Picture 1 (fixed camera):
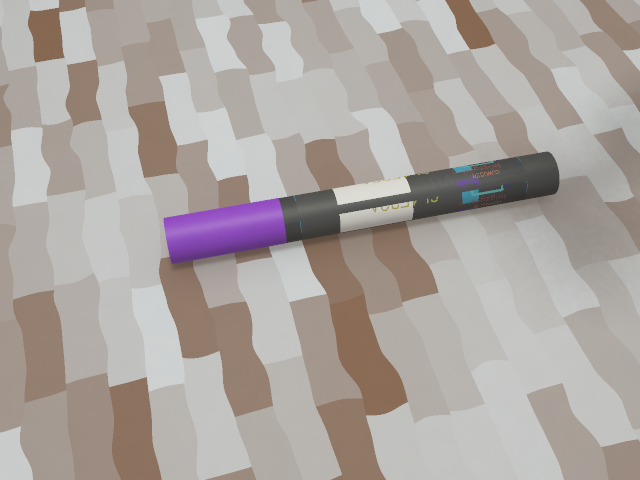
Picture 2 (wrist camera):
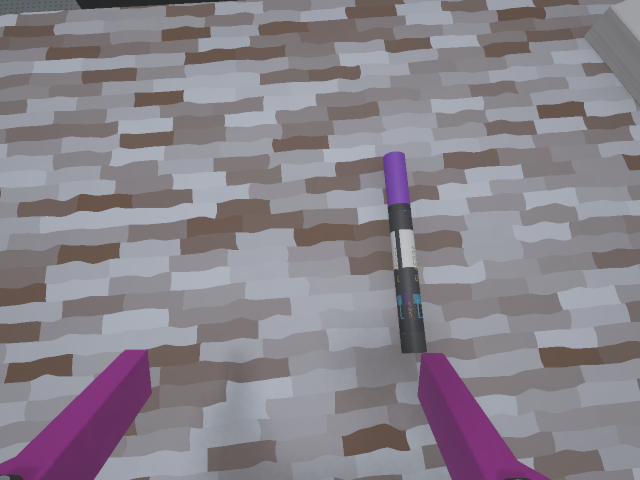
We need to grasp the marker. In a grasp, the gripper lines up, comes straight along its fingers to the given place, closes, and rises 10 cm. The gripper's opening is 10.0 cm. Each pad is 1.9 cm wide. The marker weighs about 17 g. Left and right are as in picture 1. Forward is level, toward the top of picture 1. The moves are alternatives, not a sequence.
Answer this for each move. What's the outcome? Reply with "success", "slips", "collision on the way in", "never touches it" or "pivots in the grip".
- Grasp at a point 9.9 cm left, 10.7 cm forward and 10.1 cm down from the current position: collision on the way in
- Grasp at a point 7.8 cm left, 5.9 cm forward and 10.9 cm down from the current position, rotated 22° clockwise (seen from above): collision on the way in
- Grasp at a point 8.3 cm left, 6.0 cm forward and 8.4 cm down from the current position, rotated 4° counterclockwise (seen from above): never touches it
